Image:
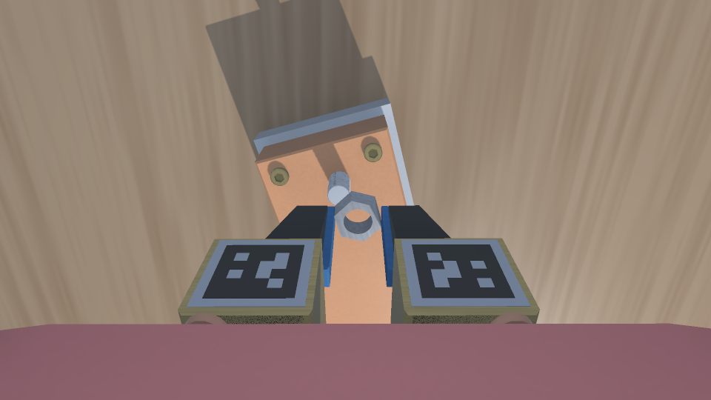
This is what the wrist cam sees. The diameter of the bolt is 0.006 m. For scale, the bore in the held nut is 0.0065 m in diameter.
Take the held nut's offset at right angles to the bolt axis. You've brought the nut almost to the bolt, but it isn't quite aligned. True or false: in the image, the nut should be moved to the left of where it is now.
True
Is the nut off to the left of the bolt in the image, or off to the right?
It's off to the right.
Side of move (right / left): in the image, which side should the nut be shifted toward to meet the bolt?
Left
